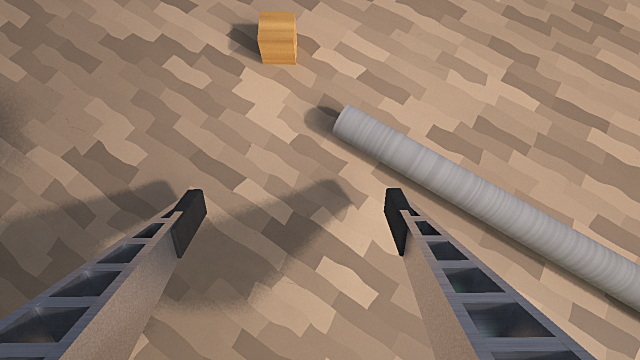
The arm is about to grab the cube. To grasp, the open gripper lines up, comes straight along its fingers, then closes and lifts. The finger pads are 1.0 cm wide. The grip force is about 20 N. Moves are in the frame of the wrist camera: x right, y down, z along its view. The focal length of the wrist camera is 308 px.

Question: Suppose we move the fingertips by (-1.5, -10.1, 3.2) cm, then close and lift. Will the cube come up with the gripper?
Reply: Yes

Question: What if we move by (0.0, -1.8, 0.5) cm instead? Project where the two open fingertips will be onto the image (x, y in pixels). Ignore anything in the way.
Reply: (209, 162) and (382, 161)

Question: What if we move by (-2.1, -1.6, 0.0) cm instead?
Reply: (159, 166) and (338, 165)
